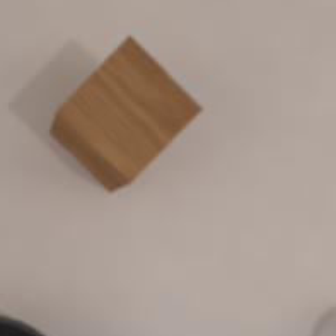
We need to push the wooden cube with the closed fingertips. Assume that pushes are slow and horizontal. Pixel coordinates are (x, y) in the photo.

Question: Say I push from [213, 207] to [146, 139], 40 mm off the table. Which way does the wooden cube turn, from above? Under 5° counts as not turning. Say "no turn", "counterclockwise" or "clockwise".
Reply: no turn
